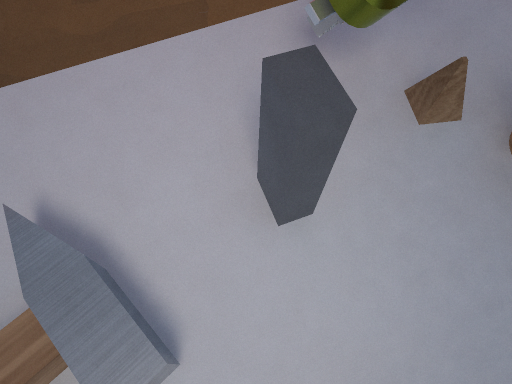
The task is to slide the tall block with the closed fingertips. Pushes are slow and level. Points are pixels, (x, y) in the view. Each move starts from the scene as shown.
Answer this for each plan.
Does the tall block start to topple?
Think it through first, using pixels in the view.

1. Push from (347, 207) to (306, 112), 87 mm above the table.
Center of mass: (293, 153)
The push is 87 mm up, and the edge of the base is 18 mm past the center of mass.
Tipping takes table friction over about 0.2, and most tables have more.
Answer: Yes

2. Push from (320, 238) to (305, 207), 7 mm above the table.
Center of mass: (293, 153)
The push is 7 mm up, and the edge of the base is 19 mm past the center of mass.
Tipping takes table friction over about 2.7, and most tables have less.
Answer: No
